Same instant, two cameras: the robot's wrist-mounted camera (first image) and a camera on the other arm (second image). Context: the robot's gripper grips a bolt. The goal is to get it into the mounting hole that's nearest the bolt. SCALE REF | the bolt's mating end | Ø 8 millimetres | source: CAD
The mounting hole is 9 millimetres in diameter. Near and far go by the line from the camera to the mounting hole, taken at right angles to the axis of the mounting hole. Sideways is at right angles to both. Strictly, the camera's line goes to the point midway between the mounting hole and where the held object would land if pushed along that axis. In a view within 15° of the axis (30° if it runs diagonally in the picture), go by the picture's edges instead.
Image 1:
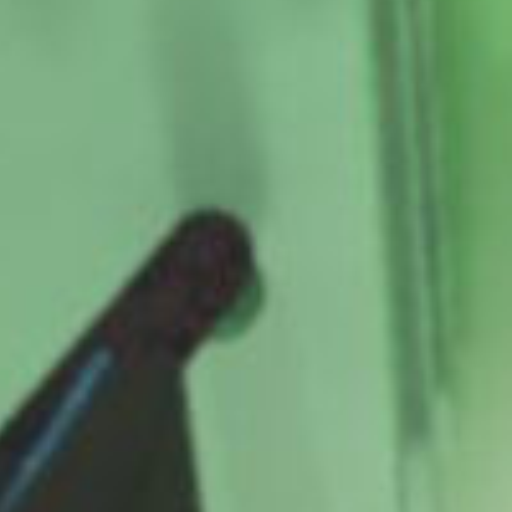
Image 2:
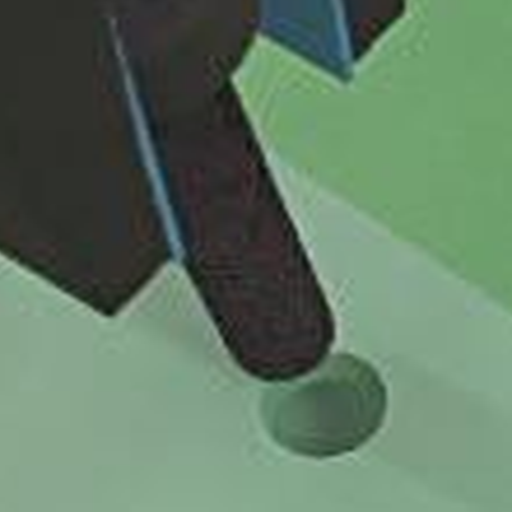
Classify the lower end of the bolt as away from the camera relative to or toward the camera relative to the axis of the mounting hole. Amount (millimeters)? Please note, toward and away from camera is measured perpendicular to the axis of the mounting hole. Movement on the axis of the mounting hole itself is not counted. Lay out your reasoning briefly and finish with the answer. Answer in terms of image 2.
Image 2: leading end at [282, 334], mounting hole at [324, 403]
Image 1: leading end at [213, 252], mounting hole at [213, 289]
Let g be the gap along the axis, d the offset away from image 2's camera, and s the offset to the right in image 2
s ≈ -1.7 mm
In image 2 it looks 5.4 mm out along the axis: 0.52 g + 0.85 d + 0.01 s = 5.4
In image 1 it looks -2.3 mm out along the axis: 0.48 g - 0.88 d + 0.05 s = -2.3
Solving: g = 3.3 mm, d = 4.3 mm
Answer: away, 4.3 mm
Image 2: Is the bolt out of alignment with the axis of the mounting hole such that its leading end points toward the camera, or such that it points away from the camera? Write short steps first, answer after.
If it were straight, the bolt would be seen about 33° from end-on
It's seen about 29° from end-on
Its back end leans 33 - 29 = 4° toward the camera, so its leading end points away from the camera
Answer: away
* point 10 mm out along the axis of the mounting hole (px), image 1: [180, 350]
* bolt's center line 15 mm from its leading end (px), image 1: [137, 346]
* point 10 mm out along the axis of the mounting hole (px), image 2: [306, 329]
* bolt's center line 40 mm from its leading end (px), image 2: [132, 25]
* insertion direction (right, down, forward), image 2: [-0.05, 0.50, 0.87]
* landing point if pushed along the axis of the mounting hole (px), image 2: [288, 359]
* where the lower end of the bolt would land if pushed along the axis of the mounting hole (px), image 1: [223, 234]
